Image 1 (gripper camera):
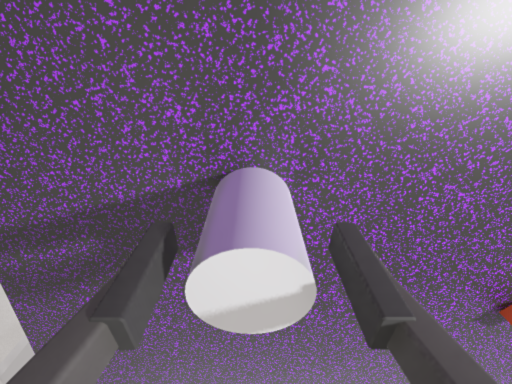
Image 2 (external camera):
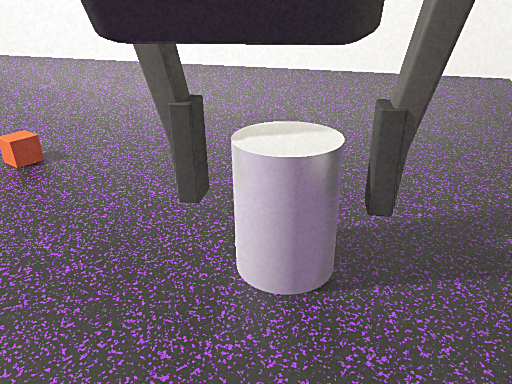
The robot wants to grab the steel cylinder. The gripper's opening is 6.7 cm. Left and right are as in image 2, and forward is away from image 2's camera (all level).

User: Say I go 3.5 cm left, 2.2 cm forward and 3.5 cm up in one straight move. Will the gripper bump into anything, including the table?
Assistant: Yes
